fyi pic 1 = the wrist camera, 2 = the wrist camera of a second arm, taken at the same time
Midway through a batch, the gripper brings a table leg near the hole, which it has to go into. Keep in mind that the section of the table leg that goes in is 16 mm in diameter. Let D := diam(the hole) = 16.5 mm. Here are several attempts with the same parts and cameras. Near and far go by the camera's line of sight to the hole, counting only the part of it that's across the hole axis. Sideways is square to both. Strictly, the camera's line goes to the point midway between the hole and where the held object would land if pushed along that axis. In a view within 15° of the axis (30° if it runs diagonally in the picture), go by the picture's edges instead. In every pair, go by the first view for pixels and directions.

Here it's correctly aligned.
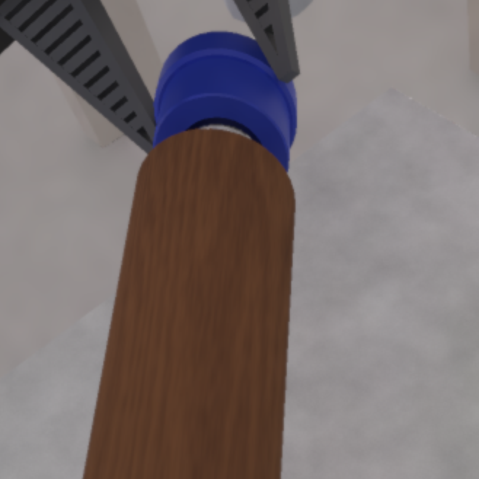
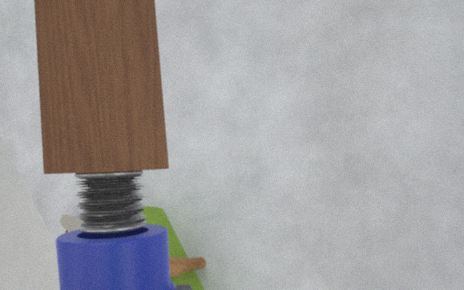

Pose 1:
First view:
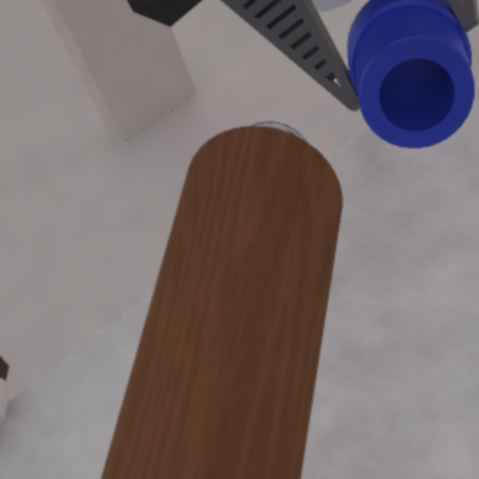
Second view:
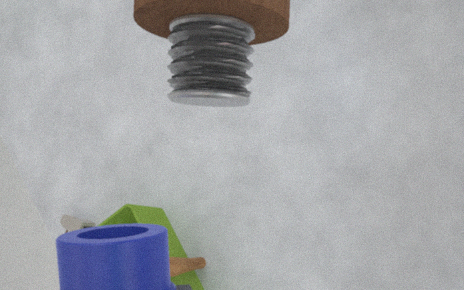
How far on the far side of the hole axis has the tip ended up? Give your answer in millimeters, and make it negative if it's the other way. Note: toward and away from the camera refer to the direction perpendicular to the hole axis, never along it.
-3.1

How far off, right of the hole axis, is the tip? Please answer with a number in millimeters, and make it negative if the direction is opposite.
-30.0

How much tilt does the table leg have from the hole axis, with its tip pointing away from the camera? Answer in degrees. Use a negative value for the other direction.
0
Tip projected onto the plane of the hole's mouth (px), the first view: [276, 91]

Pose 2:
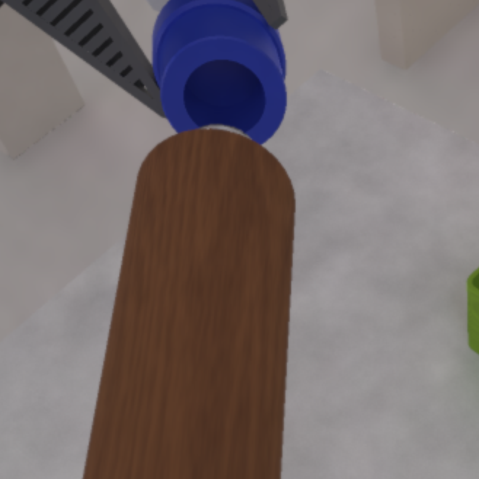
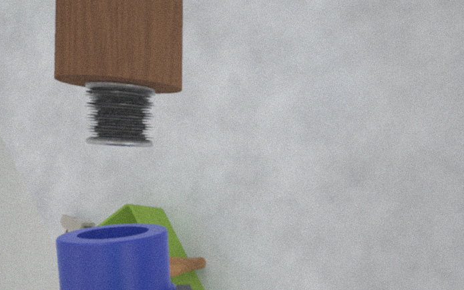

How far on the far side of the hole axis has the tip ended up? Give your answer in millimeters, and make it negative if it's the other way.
+2.0

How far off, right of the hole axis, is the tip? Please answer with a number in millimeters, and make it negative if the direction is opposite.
-2.1
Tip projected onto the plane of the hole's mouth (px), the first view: [215, 109]

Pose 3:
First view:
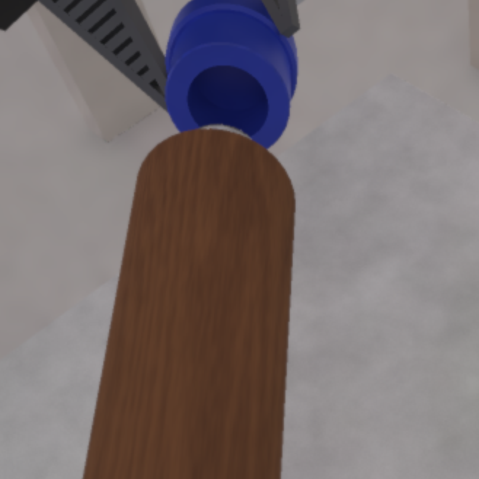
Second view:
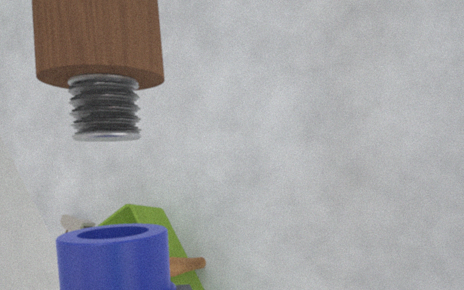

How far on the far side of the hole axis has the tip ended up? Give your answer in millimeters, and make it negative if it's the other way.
+0.2

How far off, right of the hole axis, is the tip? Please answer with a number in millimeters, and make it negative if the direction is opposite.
+0.1

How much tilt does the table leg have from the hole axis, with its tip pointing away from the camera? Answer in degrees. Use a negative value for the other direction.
0
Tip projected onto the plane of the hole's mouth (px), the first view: [228, 105]

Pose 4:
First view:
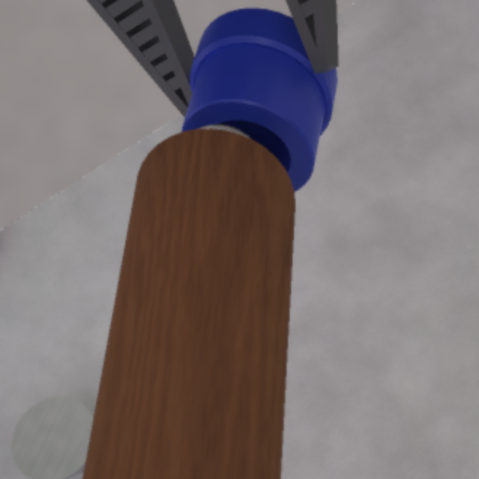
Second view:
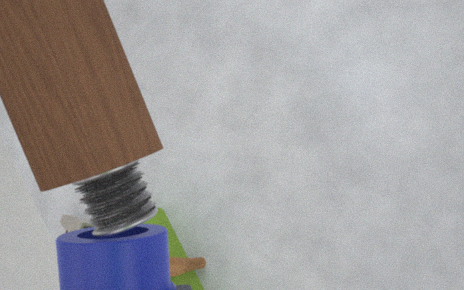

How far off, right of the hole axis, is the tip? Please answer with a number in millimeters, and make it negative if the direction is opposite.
-4.3

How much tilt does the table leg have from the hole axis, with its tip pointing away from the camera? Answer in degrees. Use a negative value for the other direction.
+17
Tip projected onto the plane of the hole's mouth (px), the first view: [224, 151]
